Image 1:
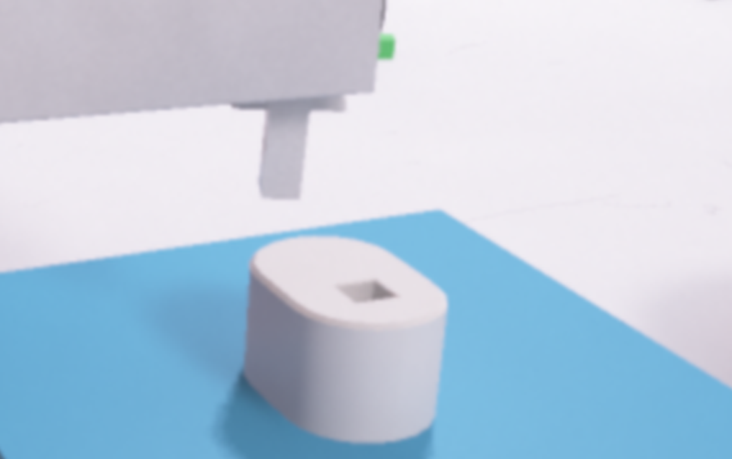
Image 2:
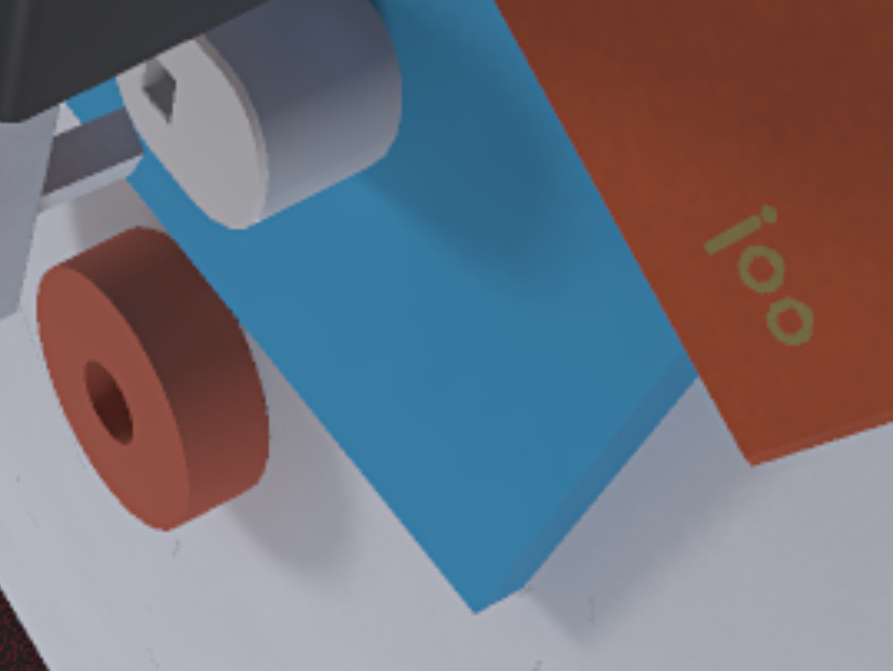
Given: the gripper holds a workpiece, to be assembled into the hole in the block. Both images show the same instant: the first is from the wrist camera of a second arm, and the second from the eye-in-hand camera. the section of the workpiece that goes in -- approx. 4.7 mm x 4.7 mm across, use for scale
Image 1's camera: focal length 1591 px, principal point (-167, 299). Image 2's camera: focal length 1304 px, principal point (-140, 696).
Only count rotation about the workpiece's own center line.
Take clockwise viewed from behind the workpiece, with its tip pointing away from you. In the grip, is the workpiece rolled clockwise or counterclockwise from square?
clockwise
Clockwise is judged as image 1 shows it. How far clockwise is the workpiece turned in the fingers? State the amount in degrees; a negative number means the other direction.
13
